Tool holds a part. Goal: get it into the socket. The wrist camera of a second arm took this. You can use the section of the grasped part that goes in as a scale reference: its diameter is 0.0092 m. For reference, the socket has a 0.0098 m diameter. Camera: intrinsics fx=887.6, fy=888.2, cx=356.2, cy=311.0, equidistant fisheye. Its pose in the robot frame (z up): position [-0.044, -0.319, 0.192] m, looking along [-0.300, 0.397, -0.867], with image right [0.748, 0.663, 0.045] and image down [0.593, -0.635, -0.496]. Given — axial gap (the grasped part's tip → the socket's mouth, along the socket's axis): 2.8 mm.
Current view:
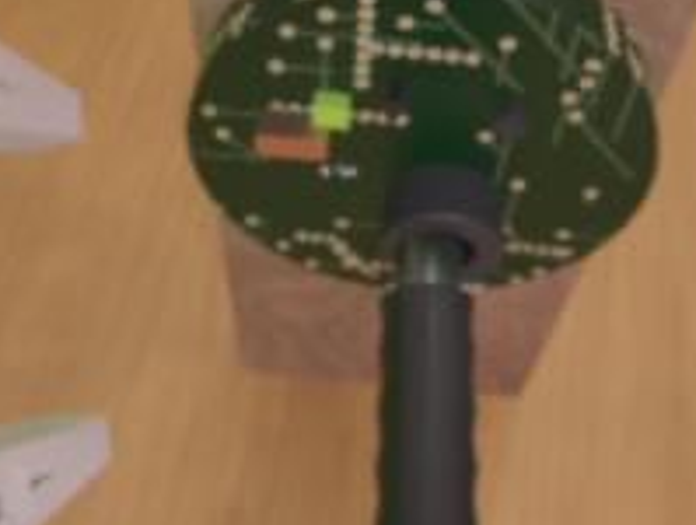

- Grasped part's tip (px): (426, 250)
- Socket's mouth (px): (441, 253)
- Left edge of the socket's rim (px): (407, 251)
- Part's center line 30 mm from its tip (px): (426, 463)
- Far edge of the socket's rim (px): (440, 271)
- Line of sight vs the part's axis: 61°
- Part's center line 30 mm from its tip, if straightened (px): (413, 456)
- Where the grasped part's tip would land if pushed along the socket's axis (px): (427, 233)
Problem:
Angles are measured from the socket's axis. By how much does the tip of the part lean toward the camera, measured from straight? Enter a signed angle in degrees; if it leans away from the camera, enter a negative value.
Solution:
5°
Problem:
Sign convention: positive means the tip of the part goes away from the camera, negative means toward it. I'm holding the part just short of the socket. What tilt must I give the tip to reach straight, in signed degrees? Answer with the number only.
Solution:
5
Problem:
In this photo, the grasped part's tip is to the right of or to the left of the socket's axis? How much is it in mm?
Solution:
Left, 2 mm
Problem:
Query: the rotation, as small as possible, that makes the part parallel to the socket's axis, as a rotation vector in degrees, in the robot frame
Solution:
[-4, -3, -3]
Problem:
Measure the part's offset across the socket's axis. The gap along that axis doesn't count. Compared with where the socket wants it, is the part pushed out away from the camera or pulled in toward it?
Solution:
Pulled in
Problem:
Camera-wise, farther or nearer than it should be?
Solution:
Nearer
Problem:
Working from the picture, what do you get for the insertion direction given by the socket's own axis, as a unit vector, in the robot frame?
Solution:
[-0.59, 0.80, 0.00]
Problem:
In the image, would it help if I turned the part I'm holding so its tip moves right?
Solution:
Yes
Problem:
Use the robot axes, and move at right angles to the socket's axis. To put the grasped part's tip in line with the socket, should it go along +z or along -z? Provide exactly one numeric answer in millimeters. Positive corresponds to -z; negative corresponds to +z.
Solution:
4
